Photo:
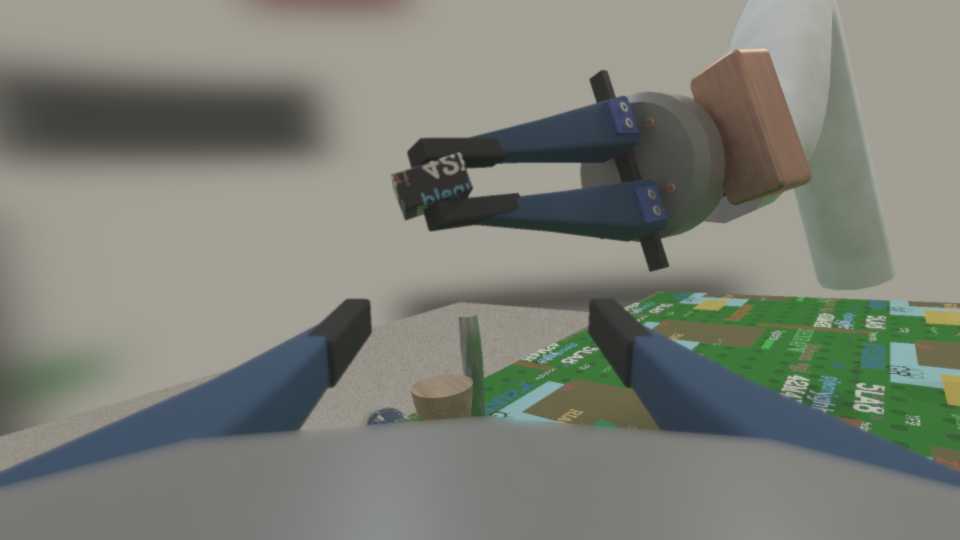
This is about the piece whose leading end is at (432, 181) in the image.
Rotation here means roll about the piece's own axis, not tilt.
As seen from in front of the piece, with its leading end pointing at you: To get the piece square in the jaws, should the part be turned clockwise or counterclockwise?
Clockwise

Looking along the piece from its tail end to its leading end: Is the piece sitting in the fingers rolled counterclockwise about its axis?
No
